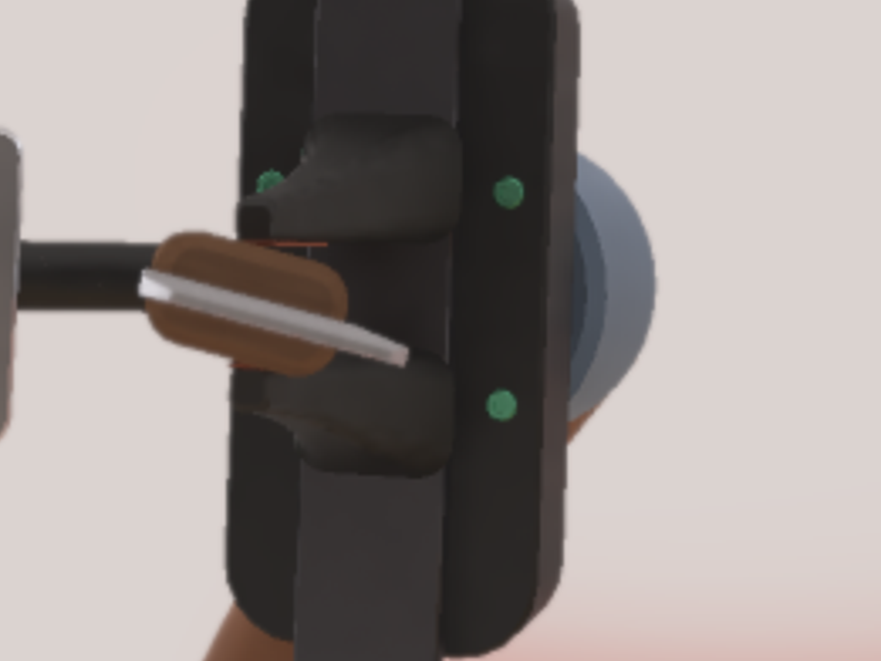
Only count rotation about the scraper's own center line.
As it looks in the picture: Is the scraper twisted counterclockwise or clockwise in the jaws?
clockwise
